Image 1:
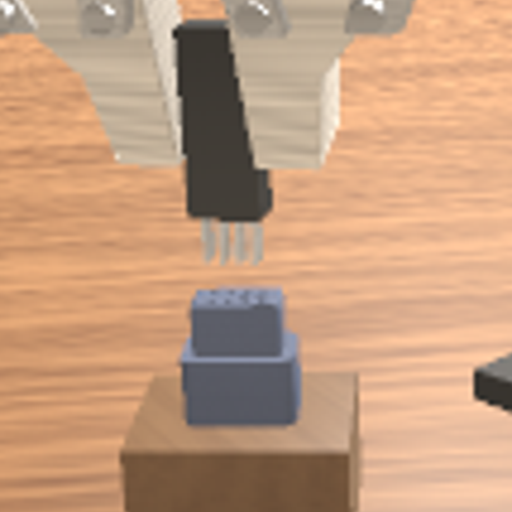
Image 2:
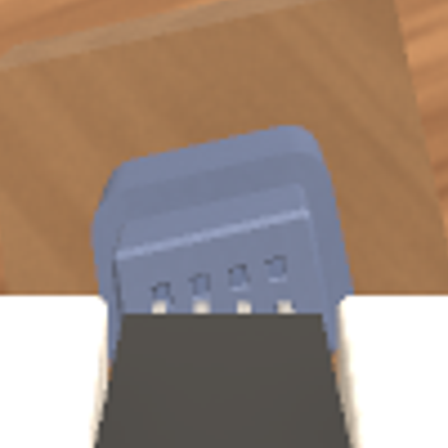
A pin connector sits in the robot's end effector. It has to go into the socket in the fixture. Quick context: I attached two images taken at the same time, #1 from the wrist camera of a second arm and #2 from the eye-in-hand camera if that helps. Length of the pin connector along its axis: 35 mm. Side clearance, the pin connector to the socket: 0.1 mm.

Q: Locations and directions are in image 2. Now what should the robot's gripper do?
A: Twist the pin connector 11 degrees counterclockwise, as seen from its tail end. Then slide it straight in.
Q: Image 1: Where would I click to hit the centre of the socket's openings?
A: (236, 296)
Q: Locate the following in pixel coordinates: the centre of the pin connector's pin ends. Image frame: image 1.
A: (234, 261)
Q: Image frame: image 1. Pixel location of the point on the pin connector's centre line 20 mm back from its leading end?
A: (224, 128)
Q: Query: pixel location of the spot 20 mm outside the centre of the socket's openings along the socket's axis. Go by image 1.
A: (227, 166)
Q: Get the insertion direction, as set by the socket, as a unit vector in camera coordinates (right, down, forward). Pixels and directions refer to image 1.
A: [0.05, 0.91, 0.40]
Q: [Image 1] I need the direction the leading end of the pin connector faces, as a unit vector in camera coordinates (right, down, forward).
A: [0.05, 0.91, 0.40]
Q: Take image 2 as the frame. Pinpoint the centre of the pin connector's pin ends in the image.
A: (222, 334)
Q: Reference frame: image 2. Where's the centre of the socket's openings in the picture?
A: (222, 305)
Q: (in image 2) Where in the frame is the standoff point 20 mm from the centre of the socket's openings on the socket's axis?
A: (222, 427)
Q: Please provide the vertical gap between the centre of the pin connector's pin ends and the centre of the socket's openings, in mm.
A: 6
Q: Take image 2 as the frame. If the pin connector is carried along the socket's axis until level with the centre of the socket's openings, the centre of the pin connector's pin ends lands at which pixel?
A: (222, 305)
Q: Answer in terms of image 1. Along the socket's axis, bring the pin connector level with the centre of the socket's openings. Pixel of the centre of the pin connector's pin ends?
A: (236, 296)
